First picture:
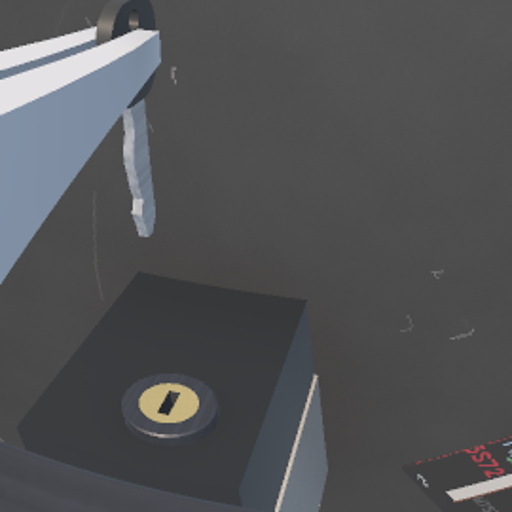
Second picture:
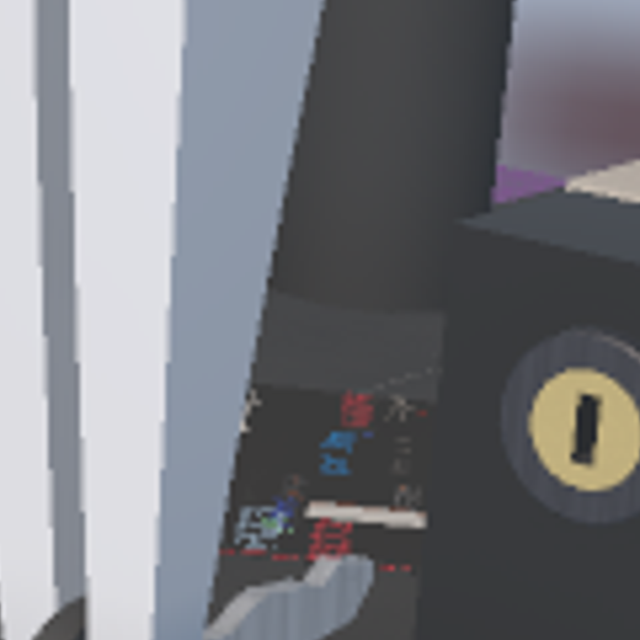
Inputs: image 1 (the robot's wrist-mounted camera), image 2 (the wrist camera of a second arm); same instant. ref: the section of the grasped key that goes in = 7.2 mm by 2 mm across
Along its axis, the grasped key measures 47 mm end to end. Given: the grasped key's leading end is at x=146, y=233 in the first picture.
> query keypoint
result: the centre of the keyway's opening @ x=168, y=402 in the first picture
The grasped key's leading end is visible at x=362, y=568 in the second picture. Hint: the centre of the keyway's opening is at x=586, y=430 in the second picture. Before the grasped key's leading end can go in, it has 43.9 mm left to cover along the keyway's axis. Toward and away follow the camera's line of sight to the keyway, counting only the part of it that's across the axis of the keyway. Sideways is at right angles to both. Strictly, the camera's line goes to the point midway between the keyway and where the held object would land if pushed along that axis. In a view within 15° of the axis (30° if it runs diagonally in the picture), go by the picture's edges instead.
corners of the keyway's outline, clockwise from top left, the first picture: x=169, y=390, x=180, y=393, x=168, y=415, x=156, y=412
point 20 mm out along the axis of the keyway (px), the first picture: x=153, y=335
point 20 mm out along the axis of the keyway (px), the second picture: x=499, y=476
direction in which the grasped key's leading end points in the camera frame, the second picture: [0.40, -0.19, 0.90]
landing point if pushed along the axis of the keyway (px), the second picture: x=575, y=452
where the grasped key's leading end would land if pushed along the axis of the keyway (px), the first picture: x=176, y=396

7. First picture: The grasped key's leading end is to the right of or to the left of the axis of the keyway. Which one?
right

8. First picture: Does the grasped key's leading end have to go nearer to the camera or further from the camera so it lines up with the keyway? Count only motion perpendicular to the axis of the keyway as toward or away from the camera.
nearer

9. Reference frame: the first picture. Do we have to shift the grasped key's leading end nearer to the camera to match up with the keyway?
yes

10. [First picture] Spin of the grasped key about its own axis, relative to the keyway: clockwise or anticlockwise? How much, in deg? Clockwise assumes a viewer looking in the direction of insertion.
anticlockwise, 2°

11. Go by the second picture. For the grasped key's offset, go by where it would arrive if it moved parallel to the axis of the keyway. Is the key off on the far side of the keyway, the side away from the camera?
Yes

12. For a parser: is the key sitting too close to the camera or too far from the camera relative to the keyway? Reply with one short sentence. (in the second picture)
It is too far from the camera.
